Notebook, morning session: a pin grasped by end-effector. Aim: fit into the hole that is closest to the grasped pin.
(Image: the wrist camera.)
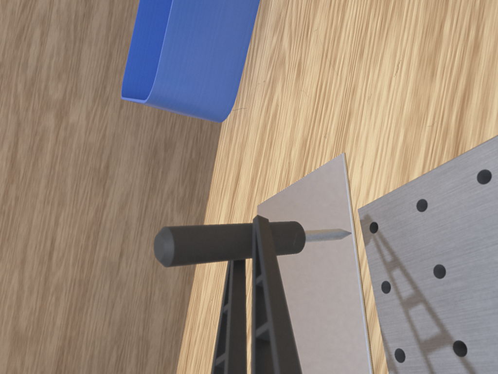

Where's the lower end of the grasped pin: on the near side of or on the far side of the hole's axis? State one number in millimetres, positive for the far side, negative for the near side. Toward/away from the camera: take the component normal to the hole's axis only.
2
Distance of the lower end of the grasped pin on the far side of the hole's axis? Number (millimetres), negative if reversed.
2
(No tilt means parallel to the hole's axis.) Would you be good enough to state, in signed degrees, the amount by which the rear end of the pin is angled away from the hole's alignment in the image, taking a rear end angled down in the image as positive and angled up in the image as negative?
+8.5°
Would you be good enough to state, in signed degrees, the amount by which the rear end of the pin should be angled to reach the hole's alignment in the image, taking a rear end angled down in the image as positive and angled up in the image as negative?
-8.5°
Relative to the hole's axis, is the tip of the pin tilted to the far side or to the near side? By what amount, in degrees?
far side, 8.0 deg
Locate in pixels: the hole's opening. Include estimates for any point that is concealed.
(373, 227)
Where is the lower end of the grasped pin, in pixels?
(351, 233)
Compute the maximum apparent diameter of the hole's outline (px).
12 px
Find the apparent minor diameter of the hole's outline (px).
9 px
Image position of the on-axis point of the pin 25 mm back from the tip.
(304, 236)
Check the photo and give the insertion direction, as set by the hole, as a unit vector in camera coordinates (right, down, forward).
[0.87, 0.17, 0.46]
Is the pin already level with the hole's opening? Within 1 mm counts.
no
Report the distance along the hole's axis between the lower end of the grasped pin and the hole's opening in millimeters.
10 mm
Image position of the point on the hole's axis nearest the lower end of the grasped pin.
(355, 224)
